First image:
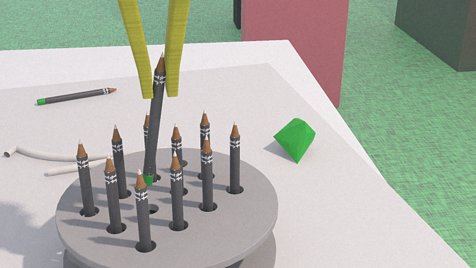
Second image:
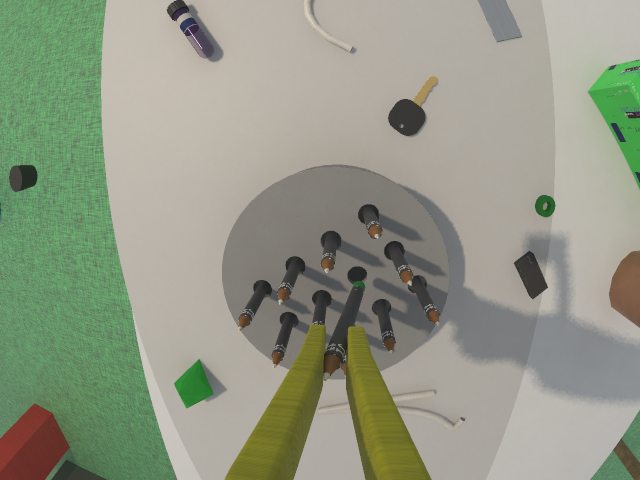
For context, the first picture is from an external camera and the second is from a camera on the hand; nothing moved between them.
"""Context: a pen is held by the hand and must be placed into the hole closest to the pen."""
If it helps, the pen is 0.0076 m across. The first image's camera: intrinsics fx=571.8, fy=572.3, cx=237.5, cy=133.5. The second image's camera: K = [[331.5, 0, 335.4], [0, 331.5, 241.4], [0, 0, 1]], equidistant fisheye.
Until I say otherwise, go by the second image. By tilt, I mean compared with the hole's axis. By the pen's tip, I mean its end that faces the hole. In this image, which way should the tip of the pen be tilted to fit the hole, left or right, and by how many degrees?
Left, 8 degrees

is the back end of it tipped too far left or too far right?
left

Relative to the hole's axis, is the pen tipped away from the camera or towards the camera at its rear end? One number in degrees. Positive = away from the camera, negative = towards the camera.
-5

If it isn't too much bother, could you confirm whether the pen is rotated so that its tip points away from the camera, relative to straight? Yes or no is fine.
Yes

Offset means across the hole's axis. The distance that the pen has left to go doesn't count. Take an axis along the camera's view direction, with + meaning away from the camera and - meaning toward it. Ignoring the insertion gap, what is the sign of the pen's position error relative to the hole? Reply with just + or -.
-

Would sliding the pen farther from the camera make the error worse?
No
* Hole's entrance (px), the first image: (149, 208)
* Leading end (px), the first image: (146, 184)
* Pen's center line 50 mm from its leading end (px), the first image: (154, 123)
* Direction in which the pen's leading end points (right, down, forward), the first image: [-0.17, 0.86, 0.47]
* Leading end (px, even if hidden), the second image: (359, 286)
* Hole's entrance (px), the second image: (357, 275)
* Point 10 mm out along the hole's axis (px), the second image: (358, 281)
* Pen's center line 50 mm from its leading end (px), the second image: (347, 319)
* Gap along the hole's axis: 22 mm
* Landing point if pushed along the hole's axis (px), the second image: (358, 273)
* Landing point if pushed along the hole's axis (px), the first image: (148, 210)
